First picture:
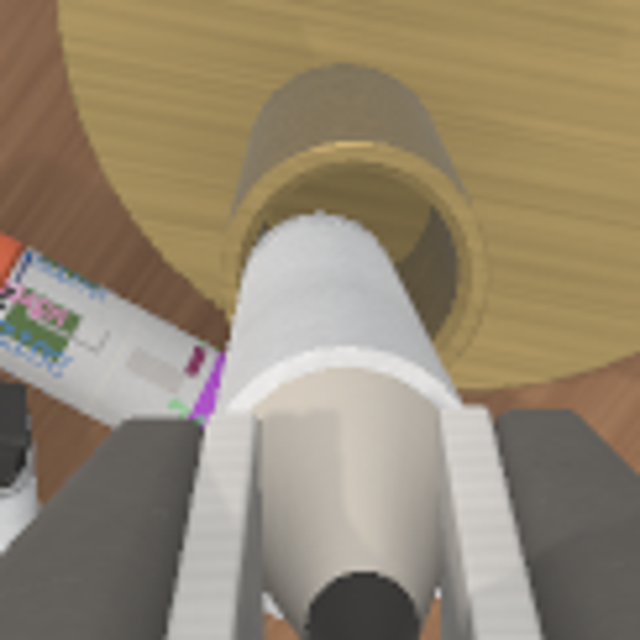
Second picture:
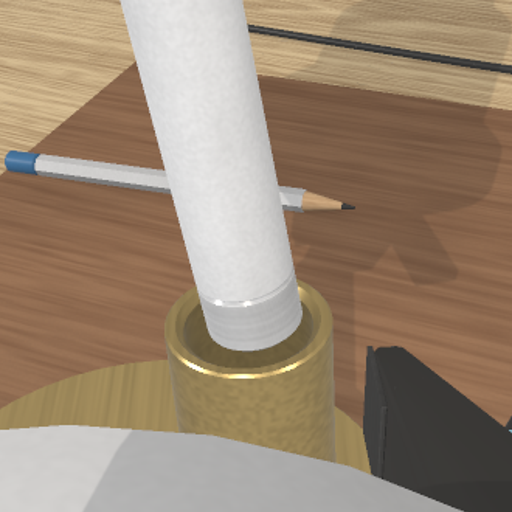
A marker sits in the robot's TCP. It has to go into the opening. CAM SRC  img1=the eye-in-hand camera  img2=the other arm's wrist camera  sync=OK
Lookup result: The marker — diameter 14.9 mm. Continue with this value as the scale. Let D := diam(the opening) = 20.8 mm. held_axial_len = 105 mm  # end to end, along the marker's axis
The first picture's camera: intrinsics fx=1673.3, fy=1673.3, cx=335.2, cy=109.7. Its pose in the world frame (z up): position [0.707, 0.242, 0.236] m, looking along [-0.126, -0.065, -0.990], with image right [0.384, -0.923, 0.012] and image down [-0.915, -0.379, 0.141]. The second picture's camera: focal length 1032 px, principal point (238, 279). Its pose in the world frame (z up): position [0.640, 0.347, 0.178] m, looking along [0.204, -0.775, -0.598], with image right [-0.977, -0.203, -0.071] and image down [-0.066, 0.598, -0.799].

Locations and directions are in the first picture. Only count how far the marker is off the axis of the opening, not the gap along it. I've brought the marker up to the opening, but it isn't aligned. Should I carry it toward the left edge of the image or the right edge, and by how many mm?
The right edge, 3.6 mm

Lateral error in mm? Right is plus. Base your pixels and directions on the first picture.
-3.6 mm
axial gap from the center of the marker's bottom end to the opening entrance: 1.9 mm

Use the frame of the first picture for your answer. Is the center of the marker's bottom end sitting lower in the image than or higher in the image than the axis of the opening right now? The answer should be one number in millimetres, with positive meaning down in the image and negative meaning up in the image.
0.7

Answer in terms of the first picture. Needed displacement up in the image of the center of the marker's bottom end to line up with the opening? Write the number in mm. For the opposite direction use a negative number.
0.7

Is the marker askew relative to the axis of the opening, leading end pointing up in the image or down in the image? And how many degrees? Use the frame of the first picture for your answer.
6° down

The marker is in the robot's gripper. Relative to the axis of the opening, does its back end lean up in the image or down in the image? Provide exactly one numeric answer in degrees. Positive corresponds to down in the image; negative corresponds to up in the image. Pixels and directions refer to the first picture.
-6
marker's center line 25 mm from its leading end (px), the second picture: (225, 189)
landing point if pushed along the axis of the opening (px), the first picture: (318, 283)
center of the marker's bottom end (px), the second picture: (255, 323)
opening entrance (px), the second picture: (247, 319)
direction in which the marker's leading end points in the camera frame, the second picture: [0.18, 0.78, 0.59]
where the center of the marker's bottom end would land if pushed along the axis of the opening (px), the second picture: (256, 333)

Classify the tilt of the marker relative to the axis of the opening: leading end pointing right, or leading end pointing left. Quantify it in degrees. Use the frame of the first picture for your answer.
1° left

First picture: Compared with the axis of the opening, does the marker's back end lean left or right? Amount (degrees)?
1° right
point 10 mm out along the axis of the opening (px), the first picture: (357, 302)
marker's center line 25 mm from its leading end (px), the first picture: (323, 329)
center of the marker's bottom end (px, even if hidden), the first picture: (318, 288)
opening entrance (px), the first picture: (354, 276)
